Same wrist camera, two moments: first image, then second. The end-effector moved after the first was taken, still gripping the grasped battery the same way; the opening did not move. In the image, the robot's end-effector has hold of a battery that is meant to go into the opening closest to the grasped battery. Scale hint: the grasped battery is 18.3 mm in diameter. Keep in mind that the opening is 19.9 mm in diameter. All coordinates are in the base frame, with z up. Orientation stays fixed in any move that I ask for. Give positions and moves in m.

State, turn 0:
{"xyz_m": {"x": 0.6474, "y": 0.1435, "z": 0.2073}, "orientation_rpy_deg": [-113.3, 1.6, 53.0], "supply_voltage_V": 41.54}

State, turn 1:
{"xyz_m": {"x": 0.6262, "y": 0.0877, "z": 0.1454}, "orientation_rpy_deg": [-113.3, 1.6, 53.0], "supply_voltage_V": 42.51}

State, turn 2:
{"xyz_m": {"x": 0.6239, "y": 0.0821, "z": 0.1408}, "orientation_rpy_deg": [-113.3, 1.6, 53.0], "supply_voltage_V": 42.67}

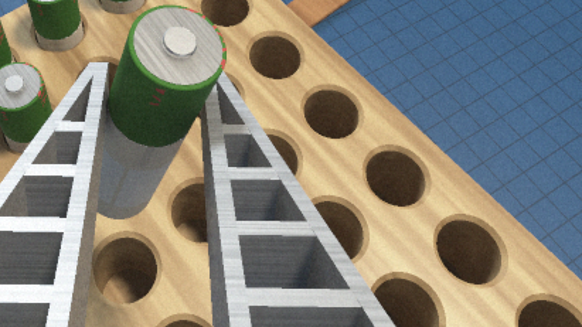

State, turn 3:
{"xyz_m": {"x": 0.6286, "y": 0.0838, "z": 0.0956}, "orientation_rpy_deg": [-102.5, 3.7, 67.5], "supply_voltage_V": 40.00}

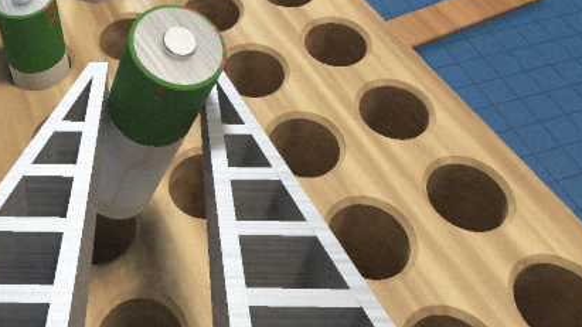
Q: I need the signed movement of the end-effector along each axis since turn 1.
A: {"x": 0.0024, "y": -0.0039, "z": -0.0498}
